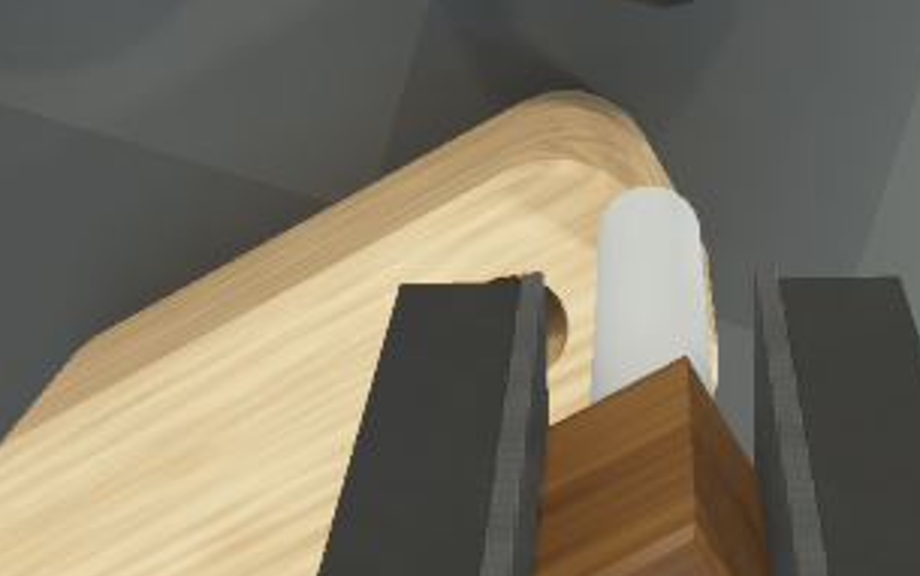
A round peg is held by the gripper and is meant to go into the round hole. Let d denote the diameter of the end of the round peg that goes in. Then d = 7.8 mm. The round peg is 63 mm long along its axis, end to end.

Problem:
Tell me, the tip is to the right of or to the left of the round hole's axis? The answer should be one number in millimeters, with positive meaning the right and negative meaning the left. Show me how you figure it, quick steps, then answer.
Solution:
Tip at [649, 231], round hole at [514, 327]
Gap along the axis ≈ 1.5 mm
Pushed straight in, it lands at [649, 226]
Its miss has a component of 124.7 px to the right
Scale that way ≈ 12.71 px/mm
Offset = 124.7 / 12.71 = 9.8 mm
Final answer: +9.8
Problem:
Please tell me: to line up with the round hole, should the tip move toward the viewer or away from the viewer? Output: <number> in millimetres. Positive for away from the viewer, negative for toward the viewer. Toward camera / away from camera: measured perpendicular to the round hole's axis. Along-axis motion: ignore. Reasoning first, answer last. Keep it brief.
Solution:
Tip at [649, 231], round hole at [514, 327]
Gap along the axis ≈ 1.5 mm
Pushed straight in, it lands at [649, 226]
Its miss has a component of 113.6 px toward the viewer
Scale that way ≈ 12.28 px/mm
Offset = 113.6 / 12.28 = 9.3 mm
Final answer: +9.3
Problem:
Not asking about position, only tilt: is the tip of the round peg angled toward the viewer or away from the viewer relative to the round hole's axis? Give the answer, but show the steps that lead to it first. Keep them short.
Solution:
If it were straight, the round peg would be seen about 15° from end-on
It's seen about 19° from end-on
Its tail end leans 19 - 15 = 4° away from the viewer, so its tip points toward the viewer
Final answer: toward
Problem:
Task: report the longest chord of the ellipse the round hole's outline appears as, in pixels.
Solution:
109 px
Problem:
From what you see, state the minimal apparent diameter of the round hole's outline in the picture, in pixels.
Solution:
104 px
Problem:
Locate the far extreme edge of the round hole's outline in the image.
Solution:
[509, 379]
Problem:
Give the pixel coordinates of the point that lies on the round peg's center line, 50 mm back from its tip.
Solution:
[653, 528]
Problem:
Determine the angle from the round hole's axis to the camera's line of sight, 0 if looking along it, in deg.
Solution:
18 deg
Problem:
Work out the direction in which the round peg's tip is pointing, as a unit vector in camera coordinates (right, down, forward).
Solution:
[0.01, -0.22, 0.98]
